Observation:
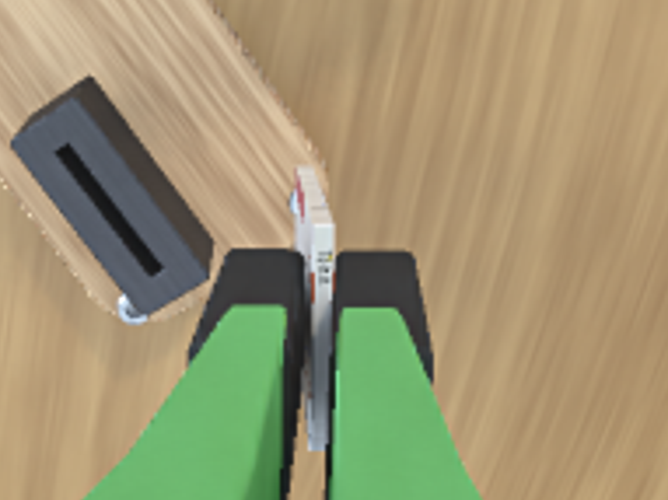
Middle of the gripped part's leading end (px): [303, 258]
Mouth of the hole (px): [110, 212]
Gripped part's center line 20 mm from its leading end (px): [314, 305]
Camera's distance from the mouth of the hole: 15.7 cm
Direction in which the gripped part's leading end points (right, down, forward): [0.05, -0.09, 1.00]
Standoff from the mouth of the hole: 22.8 mm
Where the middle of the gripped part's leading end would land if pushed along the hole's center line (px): [299, 196]
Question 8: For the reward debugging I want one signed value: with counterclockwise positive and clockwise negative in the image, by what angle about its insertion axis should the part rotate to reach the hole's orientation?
34°
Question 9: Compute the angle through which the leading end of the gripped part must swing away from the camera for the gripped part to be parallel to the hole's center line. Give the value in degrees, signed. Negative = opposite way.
-9
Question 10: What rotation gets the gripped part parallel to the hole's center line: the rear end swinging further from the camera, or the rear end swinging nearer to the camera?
Further
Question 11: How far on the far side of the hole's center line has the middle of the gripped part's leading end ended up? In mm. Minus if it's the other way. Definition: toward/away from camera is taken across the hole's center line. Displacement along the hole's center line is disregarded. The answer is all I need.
-7.8
